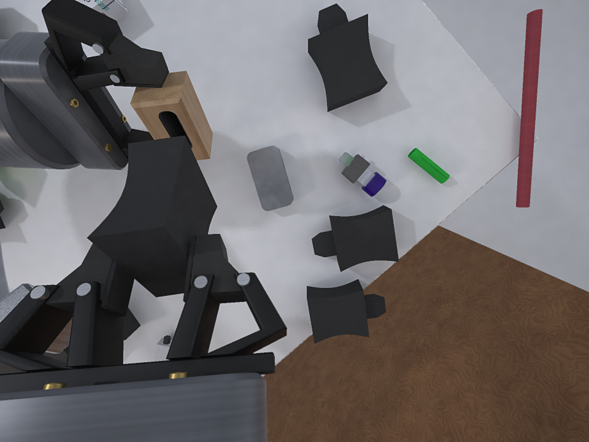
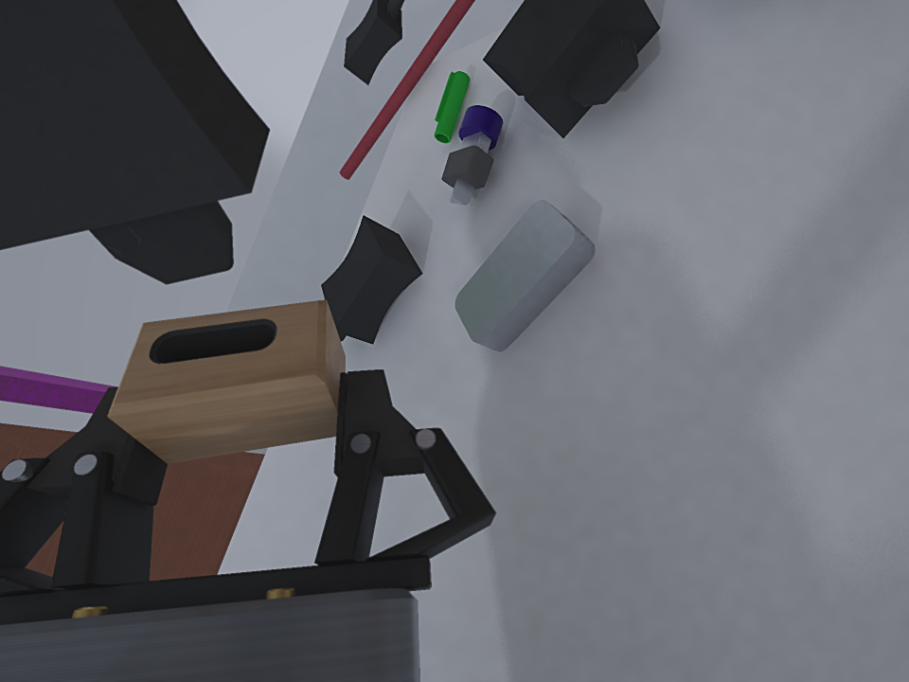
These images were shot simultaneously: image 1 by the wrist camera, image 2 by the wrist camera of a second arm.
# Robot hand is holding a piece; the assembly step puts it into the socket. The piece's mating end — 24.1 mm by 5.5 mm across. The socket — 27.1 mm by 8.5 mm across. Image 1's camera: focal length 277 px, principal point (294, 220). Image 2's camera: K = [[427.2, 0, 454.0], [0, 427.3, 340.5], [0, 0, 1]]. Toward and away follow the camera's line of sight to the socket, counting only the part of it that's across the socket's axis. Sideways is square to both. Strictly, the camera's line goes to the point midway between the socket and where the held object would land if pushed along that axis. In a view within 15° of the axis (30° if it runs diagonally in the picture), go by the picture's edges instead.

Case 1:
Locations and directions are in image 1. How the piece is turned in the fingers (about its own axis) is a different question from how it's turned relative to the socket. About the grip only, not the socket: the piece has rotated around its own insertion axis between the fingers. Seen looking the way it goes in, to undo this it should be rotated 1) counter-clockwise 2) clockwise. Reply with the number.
2
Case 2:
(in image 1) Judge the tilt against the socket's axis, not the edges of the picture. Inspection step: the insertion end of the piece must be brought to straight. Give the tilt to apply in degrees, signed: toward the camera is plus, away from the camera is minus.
8.1°
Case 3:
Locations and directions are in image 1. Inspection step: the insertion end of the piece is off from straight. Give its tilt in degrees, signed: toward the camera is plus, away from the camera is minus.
-8.1°
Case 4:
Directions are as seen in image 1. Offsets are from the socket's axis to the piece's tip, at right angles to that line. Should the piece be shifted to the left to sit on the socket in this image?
Yes
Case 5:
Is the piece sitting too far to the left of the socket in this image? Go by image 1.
No
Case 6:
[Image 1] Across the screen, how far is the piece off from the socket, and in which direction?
6.1 mm to the right
